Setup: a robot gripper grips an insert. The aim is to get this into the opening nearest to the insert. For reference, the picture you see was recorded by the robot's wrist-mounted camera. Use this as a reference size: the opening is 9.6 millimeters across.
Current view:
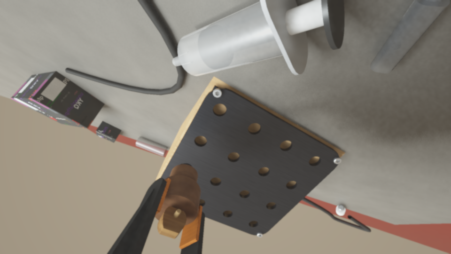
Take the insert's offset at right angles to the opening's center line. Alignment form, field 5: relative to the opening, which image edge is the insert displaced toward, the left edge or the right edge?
Left edge
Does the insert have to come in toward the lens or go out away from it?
in
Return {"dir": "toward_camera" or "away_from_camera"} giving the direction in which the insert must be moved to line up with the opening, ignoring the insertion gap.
{"dir": "toward_camera"}
